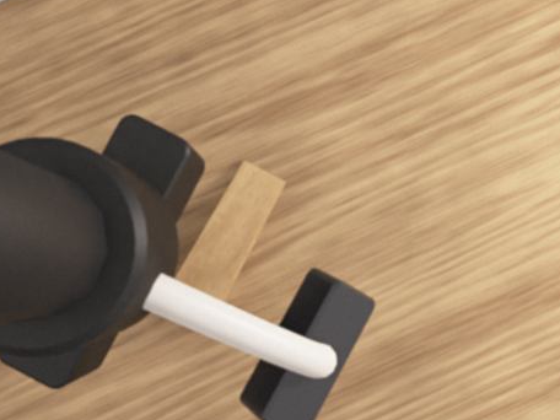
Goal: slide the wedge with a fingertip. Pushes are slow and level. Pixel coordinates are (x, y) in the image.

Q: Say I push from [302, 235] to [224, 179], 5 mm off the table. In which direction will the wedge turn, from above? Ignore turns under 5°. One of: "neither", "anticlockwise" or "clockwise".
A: anticlockwise
